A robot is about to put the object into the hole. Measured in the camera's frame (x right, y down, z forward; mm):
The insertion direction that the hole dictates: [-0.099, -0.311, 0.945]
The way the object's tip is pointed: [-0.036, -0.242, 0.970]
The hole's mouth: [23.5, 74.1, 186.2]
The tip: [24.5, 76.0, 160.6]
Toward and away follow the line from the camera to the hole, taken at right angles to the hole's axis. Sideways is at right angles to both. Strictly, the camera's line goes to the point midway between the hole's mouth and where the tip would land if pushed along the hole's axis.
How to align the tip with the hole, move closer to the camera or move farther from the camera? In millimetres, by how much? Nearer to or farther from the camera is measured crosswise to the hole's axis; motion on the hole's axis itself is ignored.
farther, 6.3 mm

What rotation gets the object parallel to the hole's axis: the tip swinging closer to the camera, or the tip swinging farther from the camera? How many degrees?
closer, 5 degrees

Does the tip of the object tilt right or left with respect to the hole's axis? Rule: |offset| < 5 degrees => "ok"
ok
